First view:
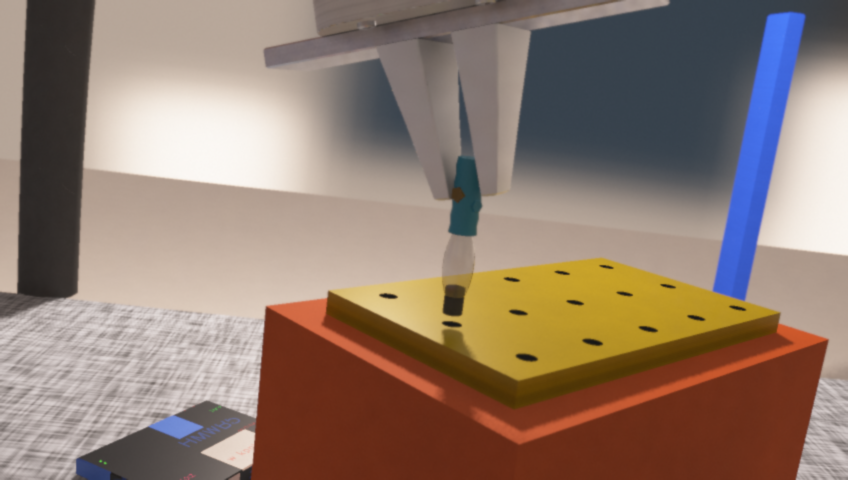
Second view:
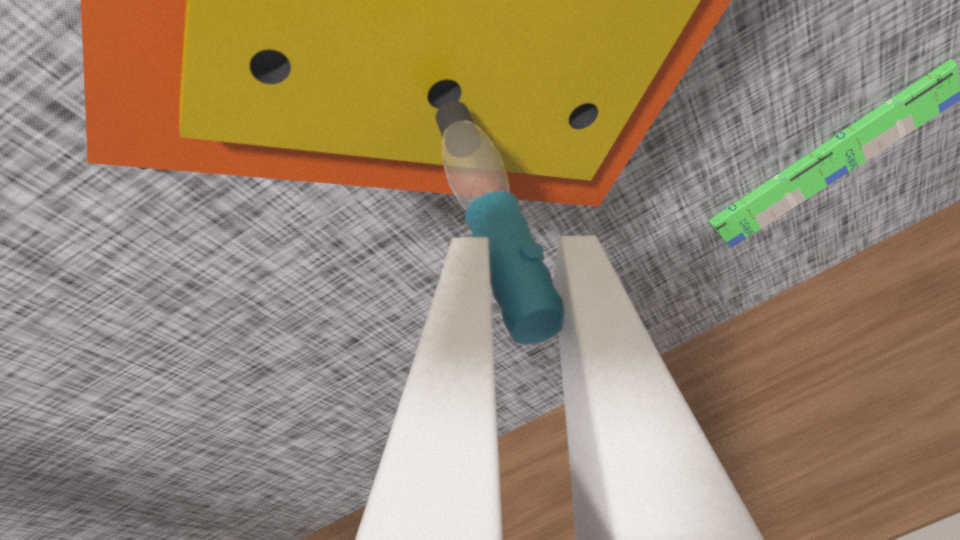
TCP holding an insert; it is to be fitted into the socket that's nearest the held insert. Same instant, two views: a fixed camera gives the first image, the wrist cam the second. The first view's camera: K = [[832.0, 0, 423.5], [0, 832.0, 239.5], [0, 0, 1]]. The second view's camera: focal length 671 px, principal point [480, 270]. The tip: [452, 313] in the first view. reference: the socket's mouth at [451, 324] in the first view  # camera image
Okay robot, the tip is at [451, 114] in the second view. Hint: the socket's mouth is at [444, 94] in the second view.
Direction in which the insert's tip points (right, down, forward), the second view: [-0.27, -0.75, 0.61]
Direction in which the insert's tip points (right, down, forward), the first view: [-0.11, 0.97, 0.21]
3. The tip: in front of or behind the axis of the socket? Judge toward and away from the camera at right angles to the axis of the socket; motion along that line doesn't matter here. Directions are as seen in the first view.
In front
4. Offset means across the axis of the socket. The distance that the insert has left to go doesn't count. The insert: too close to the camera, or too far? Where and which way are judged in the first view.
Too close
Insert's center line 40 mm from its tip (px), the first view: [469, 176]
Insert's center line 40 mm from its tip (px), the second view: [526, 295]
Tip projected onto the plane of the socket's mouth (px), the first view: [450, 325]
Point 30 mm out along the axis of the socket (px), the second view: [496, 216]
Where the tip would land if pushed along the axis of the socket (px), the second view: [446, 101]
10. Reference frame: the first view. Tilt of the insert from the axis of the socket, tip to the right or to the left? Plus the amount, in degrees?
0°
